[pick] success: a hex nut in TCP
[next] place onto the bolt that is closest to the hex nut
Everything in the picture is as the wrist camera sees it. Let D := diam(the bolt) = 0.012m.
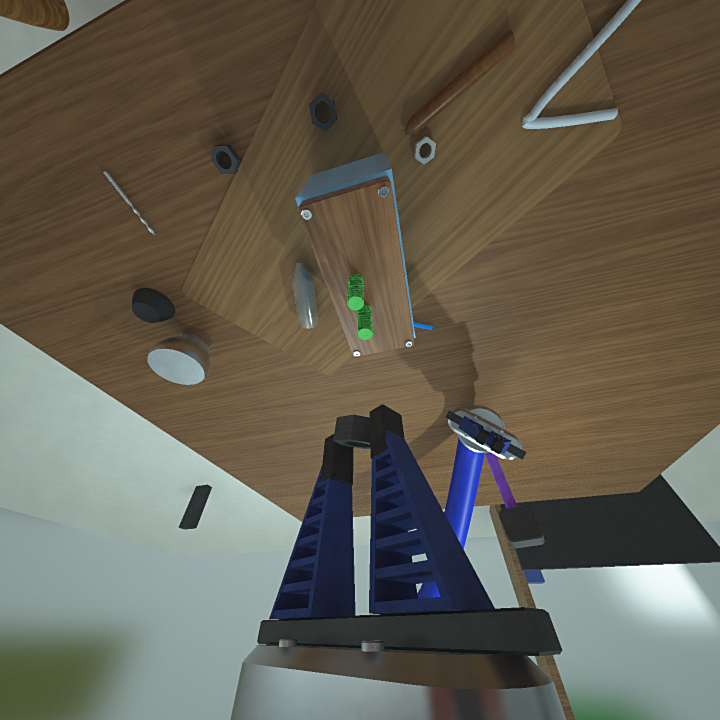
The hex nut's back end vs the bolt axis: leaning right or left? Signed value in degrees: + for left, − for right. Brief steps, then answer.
Leading end at (360, 421)
10 mm back along its center line: (358, 444)
If it were straight, that would be at (361, 441)
The difference has a component of 2.7 px left
At about 2.33 px/mm, that's 2.7 / 2.33 = 1.2 mm
Its back end leans asin(1.2 / 10) = 7° that way, so its leading end points right
Answer: +7
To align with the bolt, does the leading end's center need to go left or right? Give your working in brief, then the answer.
Leading end at (360, 421), bolt at (355, 303)
Gap along the axis ≈ 93.2 mm
Pushed straight on, it lands at (360, 307)
Its miss has a component of 5.1 px right
Scale that way ≈ 1.43 px/mm
Offset = 5.1 / 1.43 = 3.6 mm
Answer: left
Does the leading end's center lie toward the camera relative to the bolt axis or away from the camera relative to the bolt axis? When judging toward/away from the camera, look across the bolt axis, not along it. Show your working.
Leading end at (360, 421), bolt at (355, 303)
Gap along the axis ≈ 93.2 mm
Pushed straight on, it lands at (360, 307)
Its miss has a component of 3.5 px away from the camera
Scale that way ≈ 1.23 px/mm
Offset = 3.5 / 1.23 = 2.8 mm
Answer: away
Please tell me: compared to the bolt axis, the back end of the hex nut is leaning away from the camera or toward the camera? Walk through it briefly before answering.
If it were straight, the hex nut would be seen about 57° from end-on
It's seen about 77° from end-on
Its back end leans 77 - 57 = 20° away from the camera, so its leading end points toward the camera
Answer: away
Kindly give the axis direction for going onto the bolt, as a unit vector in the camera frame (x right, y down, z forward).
[0.00, -0.70, 0.72]
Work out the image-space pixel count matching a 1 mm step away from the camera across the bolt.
1.2
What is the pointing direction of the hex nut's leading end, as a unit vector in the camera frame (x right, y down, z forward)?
[0.12, -0.89, 0.44]
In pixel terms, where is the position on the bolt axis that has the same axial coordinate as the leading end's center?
(353, 417)
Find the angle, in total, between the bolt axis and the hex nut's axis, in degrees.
21 deg
